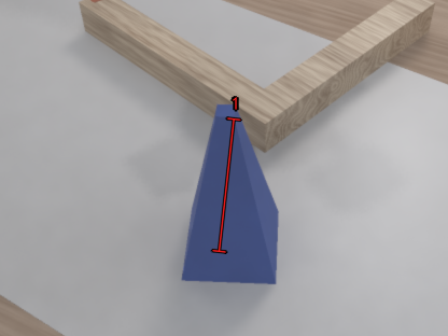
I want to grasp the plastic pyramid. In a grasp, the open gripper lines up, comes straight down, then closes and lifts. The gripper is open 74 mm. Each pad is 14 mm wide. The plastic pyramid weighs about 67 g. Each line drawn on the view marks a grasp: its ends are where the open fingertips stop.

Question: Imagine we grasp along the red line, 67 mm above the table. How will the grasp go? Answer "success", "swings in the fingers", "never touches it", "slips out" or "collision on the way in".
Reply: success
